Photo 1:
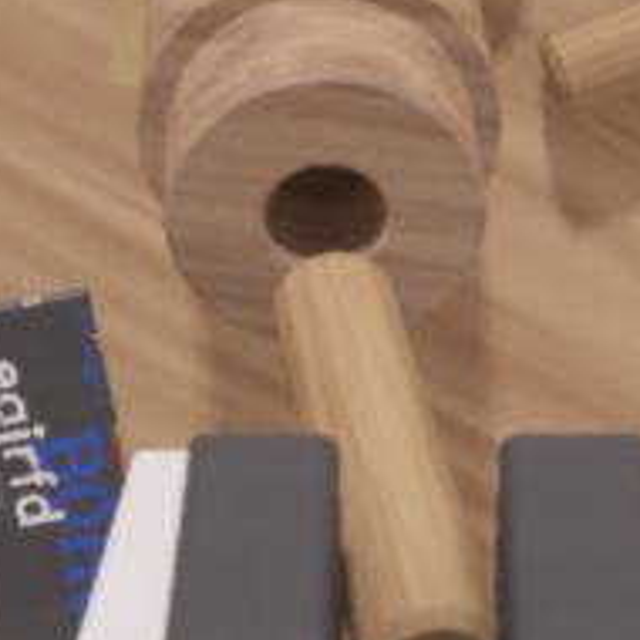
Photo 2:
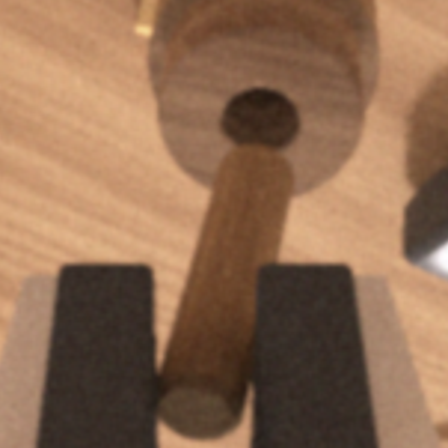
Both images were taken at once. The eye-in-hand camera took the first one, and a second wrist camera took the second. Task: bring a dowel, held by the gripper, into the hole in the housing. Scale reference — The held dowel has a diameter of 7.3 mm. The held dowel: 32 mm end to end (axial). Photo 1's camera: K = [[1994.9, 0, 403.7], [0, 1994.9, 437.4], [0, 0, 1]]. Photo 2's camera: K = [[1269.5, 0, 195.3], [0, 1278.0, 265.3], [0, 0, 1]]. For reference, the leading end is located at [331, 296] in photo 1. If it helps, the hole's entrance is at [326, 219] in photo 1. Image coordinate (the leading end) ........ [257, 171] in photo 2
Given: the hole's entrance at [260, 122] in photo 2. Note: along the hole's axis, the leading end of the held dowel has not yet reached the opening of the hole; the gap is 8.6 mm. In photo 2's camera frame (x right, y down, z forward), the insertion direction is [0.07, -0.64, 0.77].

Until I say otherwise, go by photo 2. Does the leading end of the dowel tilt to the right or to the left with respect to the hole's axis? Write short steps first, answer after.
Leading end at [257, 171]
30 mm back along its center line: [200, 394]
If it were straight, that would be at [245, 397]
The difference has a component of 45.4 px to the left
At about 12.9 px/mm, that's 45.4 / 12.9 = 3.5 mm
Its tail end leans asin(3.5 / 30) = 7° that way, so its leading end points to the right
So: right

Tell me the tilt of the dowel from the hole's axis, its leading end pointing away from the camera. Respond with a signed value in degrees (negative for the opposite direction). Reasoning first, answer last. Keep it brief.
If it were straight, the dowel would be seen about 35° from end-on
It's seen about 36° from end-on
Its tail end leans 36 - 35 = 1° further from the camera, so its leading end points nearer to the camera
So: -1
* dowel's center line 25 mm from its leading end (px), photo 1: [407, 572]
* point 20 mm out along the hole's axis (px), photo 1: [339, 413]
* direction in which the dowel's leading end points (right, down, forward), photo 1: [-0.18, -0.62, 0.76]
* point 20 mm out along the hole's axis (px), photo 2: [253, 246]
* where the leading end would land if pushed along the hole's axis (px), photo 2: [260, 122]
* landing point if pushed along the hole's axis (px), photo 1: [326, 219]
